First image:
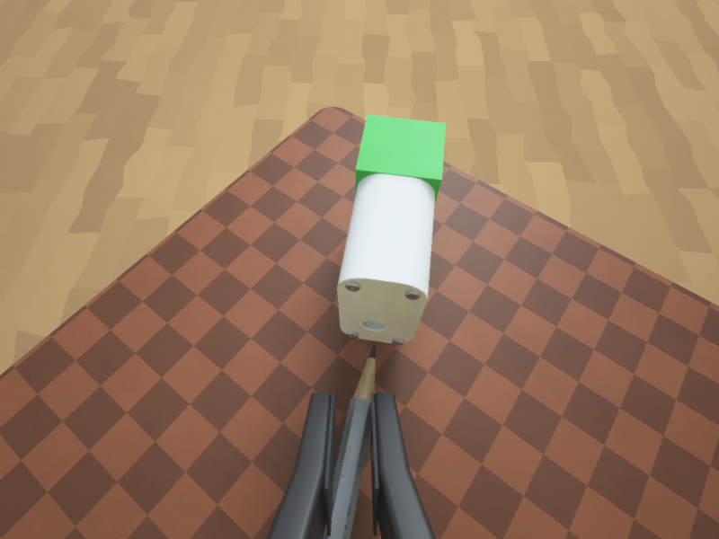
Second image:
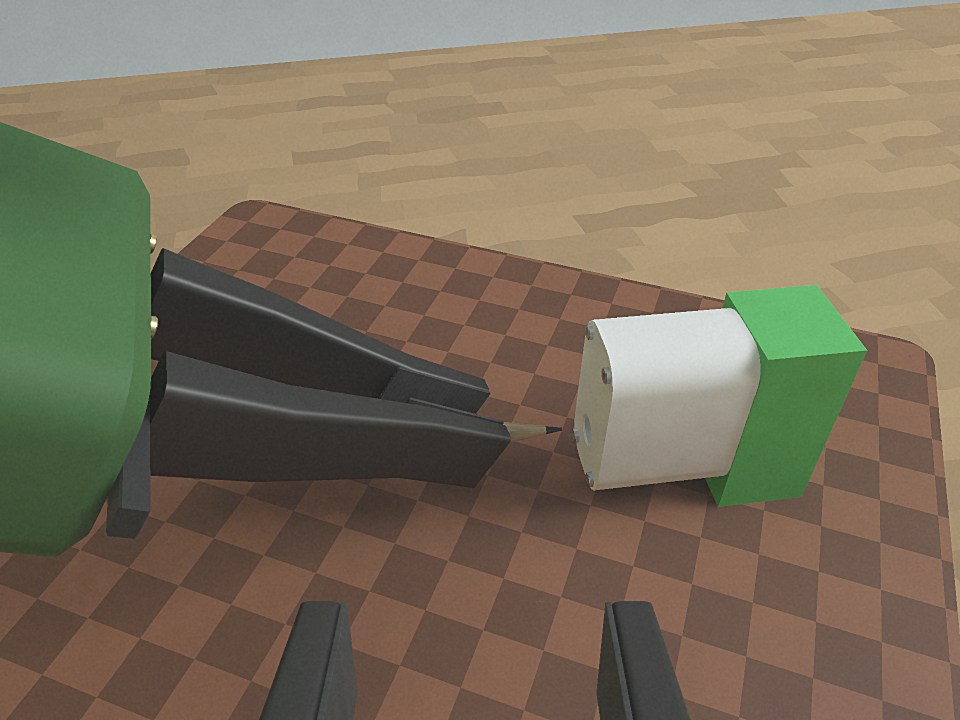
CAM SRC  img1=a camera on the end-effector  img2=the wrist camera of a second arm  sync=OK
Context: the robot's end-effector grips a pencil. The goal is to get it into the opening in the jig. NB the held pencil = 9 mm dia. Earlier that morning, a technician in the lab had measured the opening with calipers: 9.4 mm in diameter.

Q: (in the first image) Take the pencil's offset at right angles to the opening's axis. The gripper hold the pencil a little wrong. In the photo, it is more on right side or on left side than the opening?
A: Right side
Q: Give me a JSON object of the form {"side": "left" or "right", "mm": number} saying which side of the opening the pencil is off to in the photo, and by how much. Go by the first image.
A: {"side": "right", "mm": 1.4}
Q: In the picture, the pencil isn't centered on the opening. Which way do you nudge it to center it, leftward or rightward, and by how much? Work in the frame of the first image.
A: Leftward, 1.4 mm
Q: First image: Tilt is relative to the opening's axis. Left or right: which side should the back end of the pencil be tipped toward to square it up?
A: Right
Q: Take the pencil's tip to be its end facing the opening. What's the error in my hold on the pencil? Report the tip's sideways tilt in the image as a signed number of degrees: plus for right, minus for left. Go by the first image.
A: 3.6°
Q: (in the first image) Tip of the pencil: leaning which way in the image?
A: Right
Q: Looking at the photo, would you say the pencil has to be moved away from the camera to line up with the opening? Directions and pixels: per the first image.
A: Yes
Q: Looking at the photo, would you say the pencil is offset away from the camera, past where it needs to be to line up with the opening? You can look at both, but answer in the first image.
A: No
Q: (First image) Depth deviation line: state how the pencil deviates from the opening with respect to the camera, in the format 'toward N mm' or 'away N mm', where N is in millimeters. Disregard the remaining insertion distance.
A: toward 3.1 mm
